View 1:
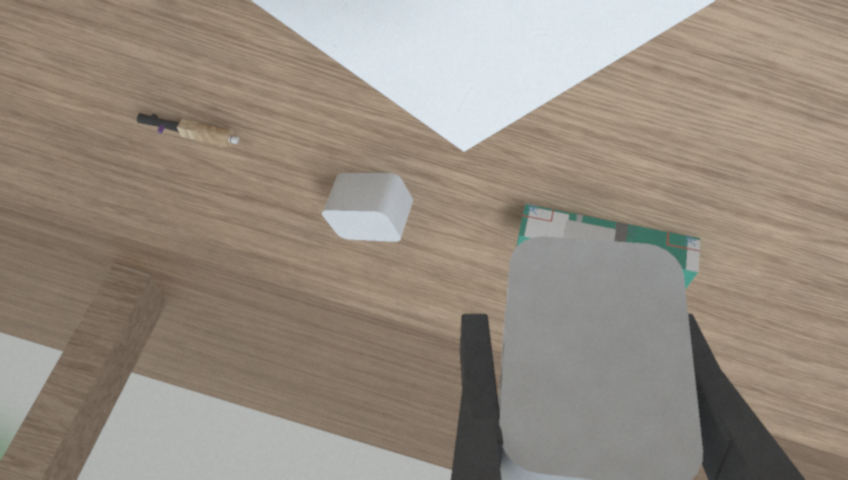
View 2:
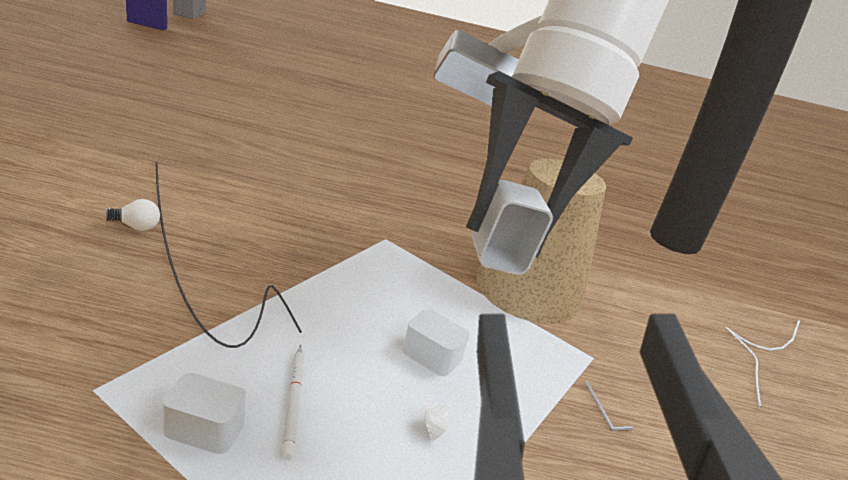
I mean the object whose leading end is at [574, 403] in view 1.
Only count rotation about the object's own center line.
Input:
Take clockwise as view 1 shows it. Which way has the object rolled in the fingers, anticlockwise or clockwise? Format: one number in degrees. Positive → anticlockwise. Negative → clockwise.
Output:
-7

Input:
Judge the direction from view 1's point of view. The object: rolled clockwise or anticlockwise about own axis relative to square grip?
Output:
clockwise

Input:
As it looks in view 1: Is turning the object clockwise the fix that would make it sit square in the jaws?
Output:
no
